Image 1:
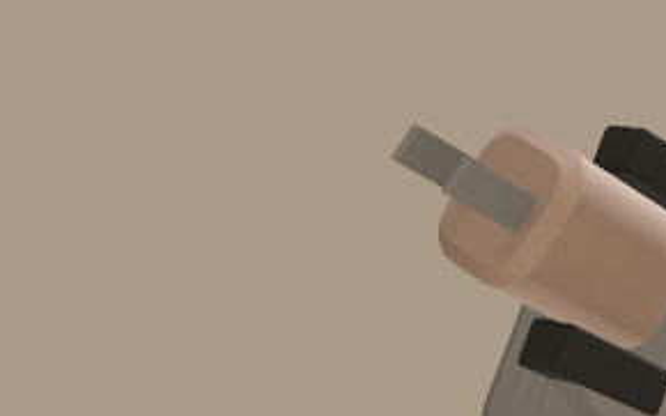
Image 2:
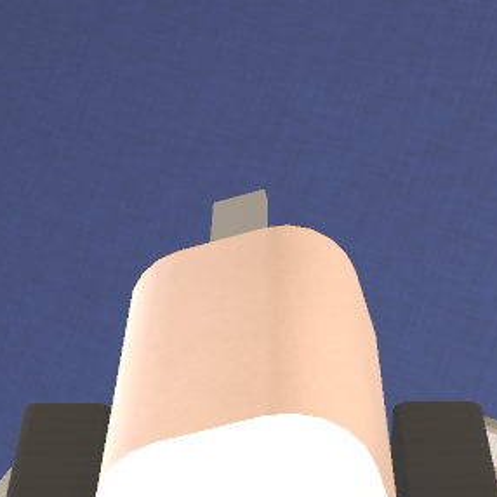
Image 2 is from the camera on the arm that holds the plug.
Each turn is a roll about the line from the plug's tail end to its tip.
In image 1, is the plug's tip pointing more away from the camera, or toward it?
Toward

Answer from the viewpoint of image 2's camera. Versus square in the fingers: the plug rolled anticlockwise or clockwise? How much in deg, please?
17° anticlockwise

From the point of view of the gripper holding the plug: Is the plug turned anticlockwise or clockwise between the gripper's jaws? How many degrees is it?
17° anticlockwise
